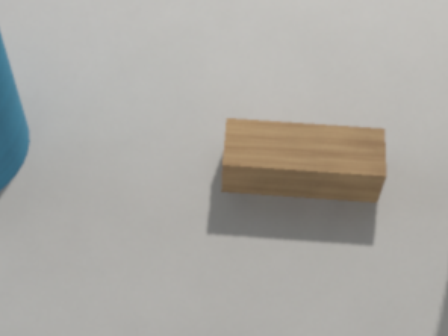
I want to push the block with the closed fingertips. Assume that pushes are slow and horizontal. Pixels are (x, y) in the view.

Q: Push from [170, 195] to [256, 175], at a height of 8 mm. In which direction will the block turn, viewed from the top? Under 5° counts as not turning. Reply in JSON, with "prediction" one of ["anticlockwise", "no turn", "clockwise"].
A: {"prediction": "no turn"}

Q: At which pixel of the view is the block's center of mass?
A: [302, 160]

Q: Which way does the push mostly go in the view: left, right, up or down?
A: right
